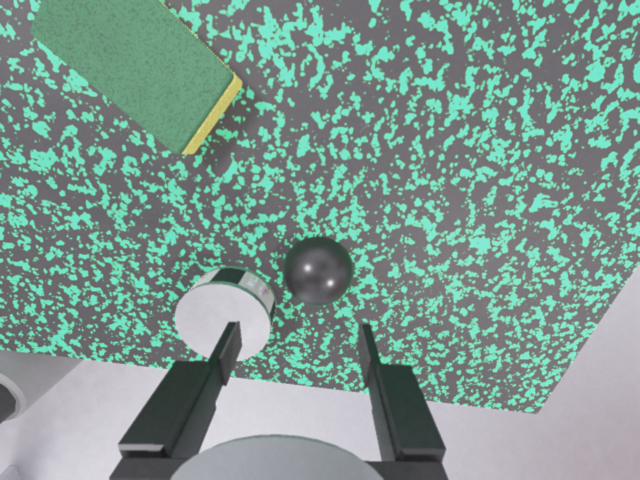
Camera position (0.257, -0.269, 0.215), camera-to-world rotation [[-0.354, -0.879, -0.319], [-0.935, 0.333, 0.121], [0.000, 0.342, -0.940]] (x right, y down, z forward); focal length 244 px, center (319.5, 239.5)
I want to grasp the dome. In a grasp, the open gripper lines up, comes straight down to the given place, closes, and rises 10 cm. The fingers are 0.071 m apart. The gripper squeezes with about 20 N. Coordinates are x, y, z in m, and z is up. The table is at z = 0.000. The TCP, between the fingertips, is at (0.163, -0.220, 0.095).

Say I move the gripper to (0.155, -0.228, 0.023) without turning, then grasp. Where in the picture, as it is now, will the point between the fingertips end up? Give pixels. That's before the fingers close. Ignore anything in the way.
(317, 283)

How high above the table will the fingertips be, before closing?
0.023 m

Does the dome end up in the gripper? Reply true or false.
false
